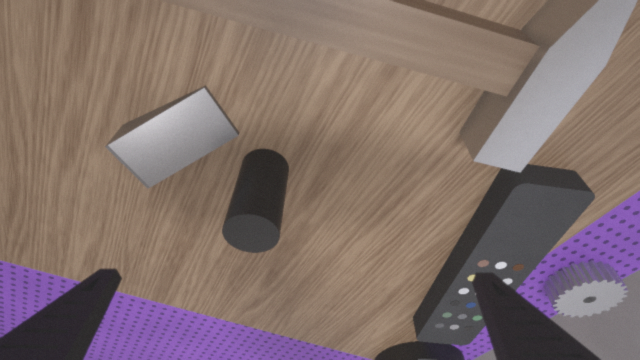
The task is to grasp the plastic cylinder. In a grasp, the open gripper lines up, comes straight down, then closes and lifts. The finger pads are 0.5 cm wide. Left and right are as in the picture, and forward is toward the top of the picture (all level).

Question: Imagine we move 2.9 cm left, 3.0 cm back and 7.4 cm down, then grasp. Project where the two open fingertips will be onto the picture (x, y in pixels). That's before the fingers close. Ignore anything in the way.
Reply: (148, 184) and (354, 185)

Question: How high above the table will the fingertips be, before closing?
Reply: 3.2 cm

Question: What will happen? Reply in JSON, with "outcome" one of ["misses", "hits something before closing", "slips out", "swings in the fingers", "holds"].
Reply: {"outcome": "slips out"}
